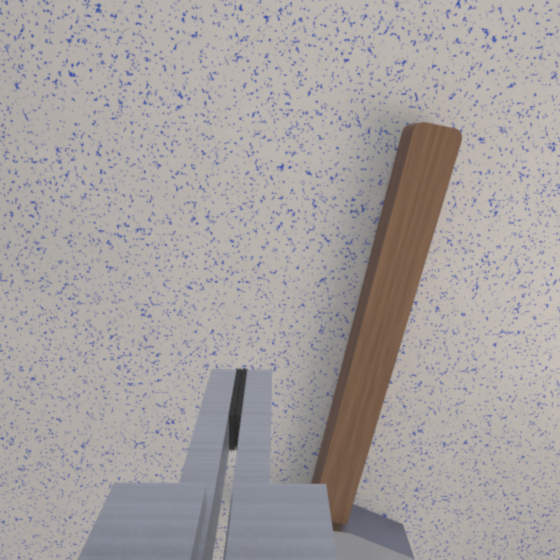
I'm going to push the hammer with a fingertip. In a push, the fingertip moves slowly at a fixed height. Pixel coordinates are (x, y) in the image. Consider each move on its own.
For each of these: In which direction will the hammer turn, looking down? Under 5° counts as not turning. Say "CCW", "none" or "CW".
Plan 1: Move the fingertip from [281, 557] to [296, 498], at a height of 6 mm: CW
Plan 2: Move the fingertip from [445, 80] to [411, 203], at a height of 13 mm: none
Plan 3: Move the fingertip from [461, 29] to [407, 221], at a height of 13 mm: none
